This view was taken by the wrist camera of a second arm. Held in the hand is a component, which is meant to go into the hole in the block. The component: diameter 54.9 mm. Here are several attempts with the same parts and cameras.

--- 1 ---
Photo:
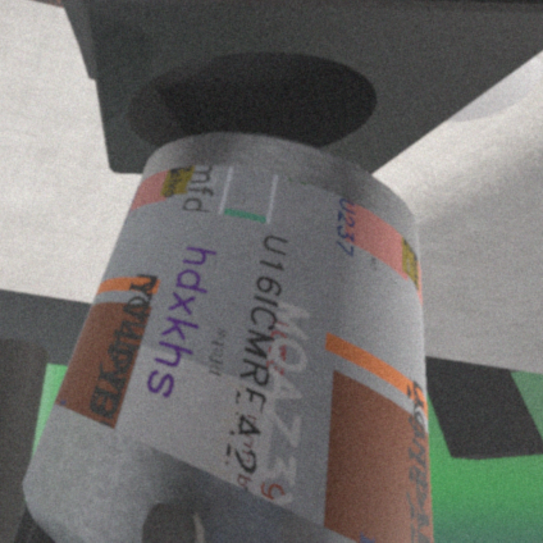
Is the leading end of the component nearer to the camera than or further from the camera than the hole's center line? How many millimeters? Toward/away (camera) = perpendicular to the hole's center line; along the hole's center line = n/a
0.4 mm nearer

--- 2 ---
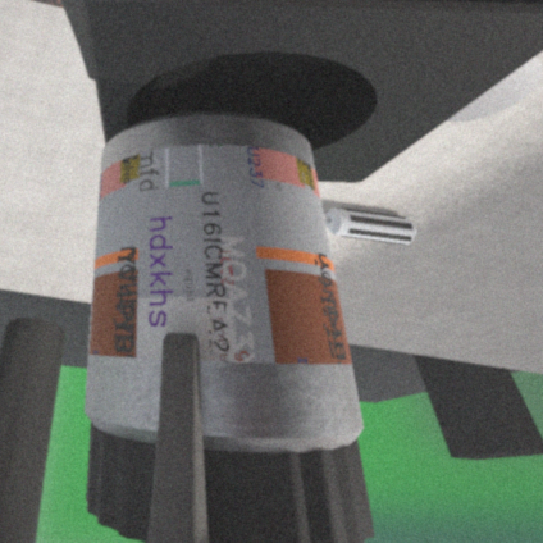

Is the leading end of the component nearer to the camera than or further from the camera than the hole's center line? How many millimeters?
14.6 mm further

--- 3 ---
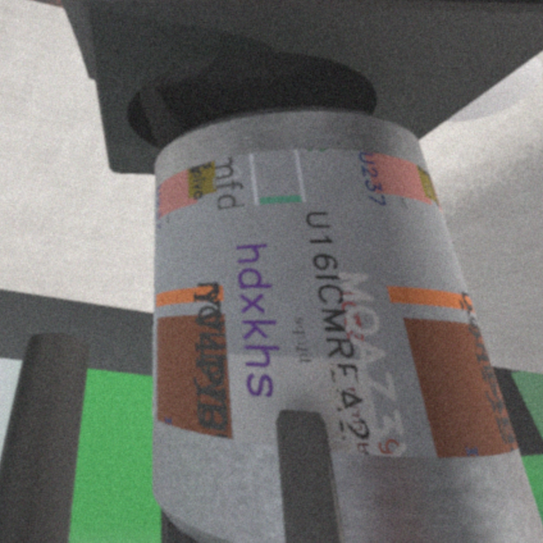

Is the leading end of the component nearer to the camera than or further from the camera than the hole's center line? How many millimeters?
0.9 mm nearer

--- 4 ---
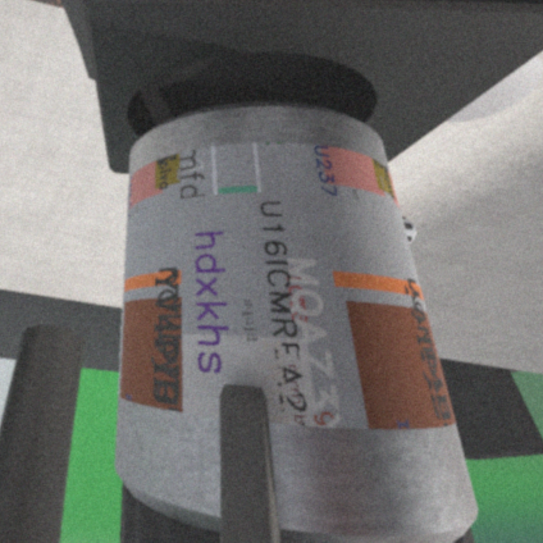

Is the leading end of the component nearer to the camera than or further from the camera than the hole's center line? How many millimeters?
0.0 mm

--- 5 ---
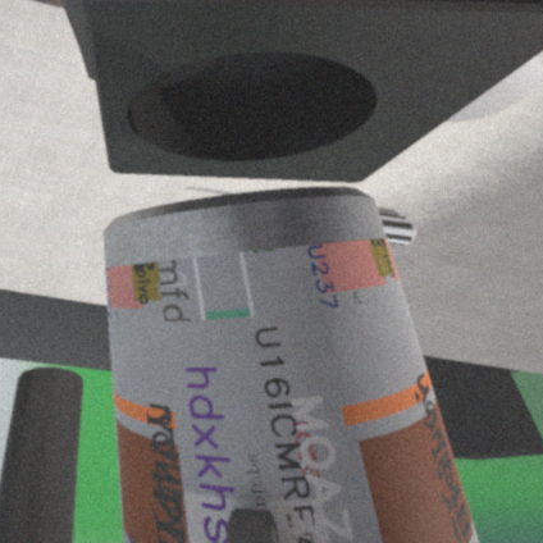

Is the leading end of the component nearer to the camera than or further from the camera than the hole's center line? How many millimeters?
3.3 mm nearer

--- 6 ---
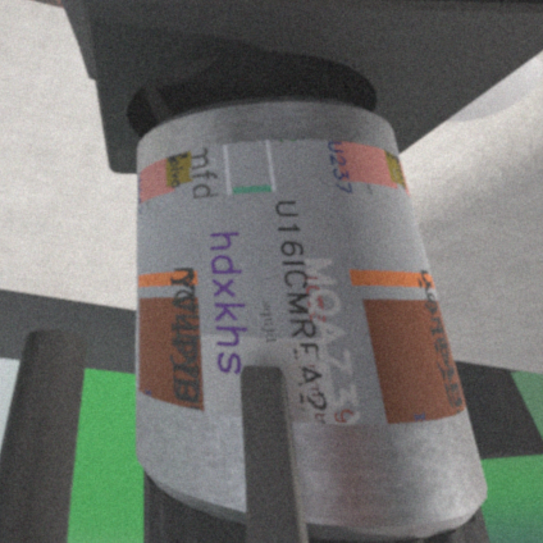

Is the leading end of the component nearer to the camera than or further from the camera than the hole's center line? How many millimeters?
1.5 mm nearer
